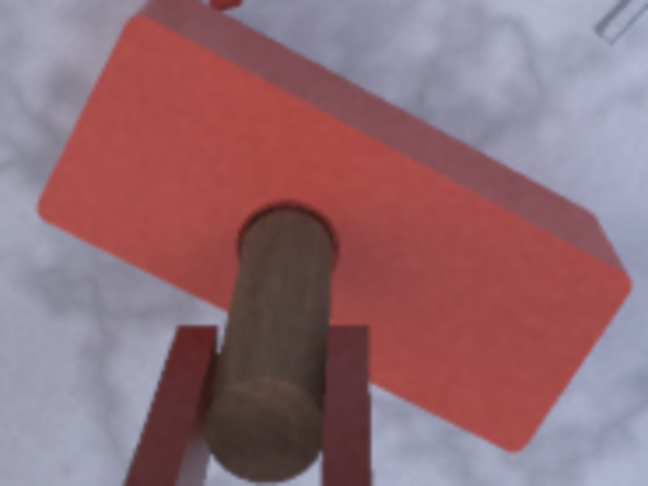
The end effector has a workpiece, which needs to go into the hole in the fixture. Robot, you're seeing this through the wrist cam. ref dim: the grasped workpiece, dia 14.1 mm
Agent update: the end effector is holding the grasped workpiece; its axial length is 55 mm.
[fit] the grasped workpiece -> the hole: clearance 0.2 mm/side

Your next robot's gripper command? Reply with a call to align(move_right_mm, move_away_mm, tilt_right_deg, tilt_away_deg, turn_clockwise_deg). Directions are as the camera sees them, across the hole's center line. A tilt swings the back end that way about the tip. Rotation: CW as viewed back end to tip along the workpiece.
align(0.1, 0.0, 0, -2, 0)
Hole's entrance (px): (288, 248)
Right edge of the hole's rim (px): (333, 255)
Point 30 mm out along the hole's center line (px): (277, 326)
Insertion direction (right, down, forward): [0.00, -0.34, 0.94]
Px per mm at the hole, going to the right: 6.4
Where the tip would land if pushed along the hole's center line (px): (287, 248)
